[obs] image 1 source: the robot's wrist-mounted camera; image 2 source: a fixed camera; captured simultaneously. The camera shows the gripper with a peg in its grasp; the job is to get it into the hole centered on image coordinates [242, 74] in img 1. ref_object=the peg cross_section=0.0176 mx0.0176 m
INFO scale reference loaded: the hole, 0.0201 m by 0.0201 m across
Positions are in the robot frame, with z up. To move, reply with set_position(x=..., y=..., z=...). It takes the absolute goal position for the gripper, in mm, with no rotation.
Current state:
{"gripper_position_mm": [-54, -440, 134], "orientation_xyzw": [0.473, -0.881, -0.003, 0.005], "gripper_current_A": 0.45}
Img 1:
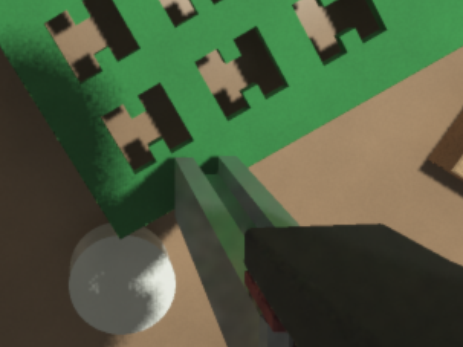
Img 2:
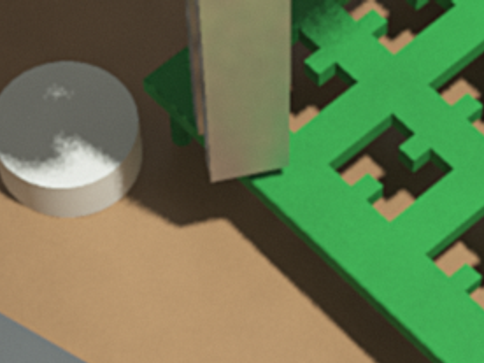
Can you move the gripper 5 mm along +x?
set_position(x=-49, y=-440, z=134)
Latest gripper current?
0.45 A
